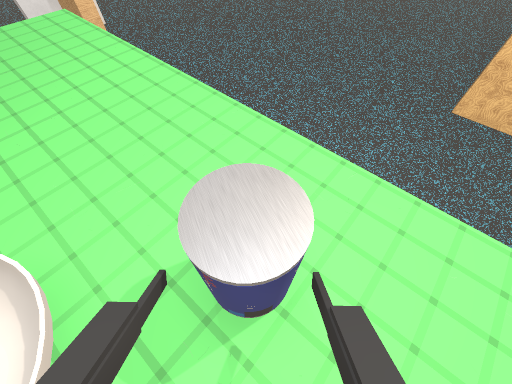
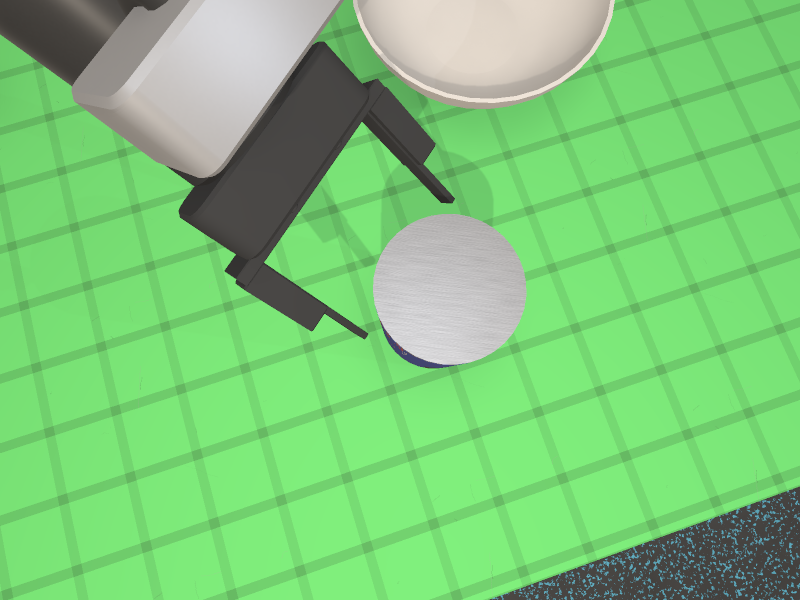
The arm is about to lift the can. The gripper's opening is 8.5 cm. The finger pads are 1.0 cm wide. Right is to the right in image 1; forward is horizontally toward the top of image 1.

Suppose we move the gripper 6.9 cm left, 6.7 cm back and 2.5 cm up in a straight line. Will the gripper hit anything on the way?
No.
